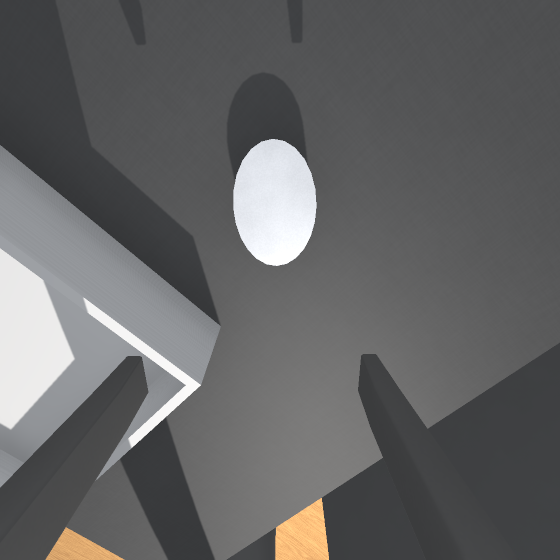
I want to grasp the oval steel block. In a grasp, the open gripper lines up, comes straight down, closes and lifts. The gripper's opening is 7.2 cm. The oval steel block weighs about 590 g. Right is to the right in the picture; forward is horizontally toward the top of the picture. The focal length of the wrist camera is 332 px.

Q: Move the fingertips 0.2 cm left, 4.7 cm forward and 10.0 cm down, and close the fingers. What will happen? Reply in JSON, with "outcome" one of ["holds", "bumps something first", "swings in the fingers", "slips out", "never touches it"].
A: {"outcome": "holds"}

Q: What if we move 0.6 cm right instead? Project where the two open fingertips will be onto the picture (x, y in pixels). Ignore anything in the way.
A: (162, 375) and (376, 373)

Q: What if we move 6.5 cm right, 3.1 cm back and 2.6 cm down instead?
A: (323, 396) and (486, 395)
